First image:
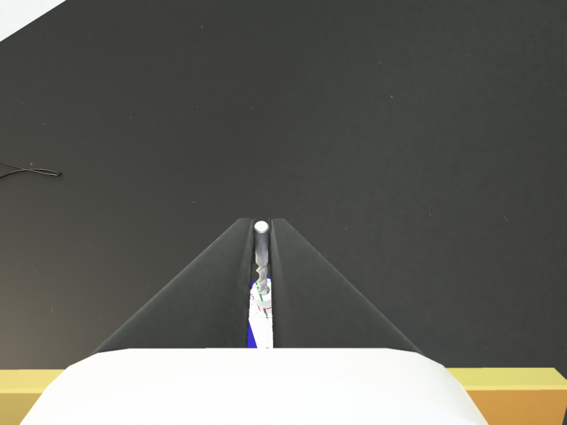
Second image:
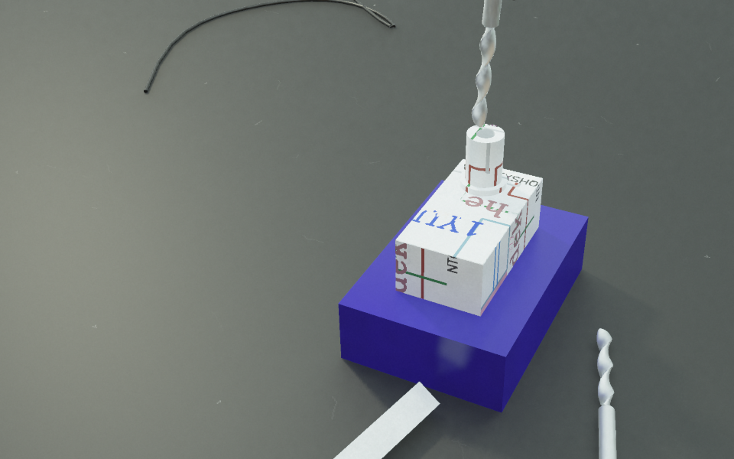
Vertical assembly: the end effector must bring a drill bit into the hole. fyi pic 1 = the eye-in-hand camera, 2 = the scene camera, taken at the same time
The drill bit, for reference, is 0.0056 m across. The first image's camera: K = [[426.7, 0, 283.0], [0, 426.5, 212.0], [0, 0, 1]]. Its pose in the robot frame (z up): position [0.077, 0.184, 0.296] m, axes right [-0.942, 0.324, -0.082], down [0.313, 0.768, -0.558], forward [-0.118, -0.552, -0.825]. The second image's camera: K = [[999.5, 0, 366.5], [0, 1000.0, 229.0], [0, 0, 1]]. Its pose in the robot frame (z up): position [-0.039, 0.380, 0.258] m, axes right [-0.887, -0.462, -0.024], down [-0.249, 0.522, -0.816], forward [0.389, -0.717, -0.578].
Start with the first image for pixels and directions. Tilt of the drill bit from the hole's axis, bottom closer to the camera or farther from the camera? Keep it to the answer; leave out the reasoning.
farther
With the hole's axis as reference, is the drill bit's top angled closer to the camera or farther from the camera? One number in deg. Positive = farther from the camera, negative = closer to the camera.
-5
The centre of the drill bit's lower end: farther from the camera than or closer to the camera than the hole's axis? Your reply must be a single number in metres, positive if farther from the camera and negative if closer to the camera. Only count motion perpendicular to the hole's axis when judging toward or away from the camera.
-0.0040
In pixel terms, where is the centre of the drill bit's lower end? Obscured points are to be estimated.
(262, 292)
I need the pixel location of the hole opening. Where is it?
(264, 289)
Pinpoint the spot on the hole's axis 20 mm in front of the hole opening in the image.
(259, 273)
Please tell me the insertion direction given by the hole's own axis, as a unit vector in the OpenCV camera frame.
[0.08, 0.56, 0.83]
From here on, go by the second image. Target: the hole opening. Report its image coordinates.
(485, 133)
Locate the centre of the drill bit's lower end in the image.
(478, 123)
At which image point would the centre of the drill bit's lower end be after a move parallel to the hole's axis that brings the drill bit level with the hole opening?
(477, 137)
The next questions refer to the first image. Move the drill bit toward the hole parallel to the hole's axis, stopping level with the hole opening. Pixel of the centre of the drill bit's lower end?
(263, 296)
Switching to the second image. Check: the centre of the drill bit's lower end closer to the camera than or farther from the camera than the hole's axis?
closer
